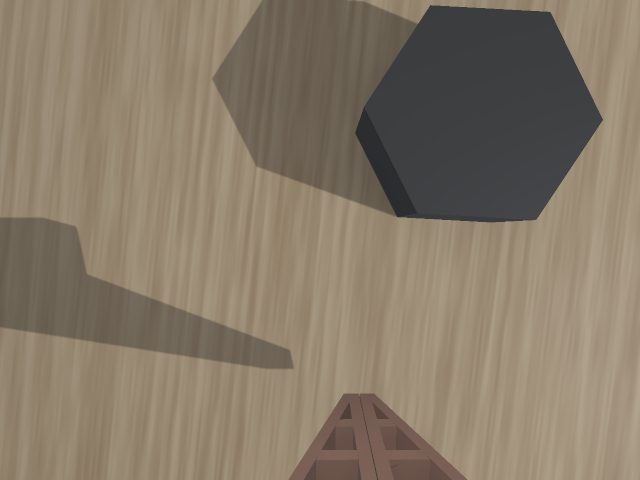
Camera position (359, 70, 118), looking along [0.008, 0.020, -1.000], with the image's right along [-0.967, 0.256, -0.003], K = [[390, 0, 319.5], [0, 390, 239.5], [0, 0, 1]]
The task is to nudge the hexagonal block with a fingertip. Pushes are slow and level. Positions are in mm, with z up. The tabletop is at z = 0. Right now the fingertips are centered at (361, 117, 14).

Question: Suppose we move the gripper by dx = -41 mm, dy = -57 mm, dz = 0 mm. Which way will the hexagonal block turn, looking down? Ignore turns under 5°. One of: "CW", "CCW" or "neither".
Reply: neither

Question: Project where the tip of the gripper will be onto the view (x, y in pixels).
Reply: (452, 161)

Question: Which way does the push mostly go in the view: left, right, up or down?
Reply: up

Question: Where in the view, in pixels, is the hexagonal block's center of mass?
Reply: (464, 127)
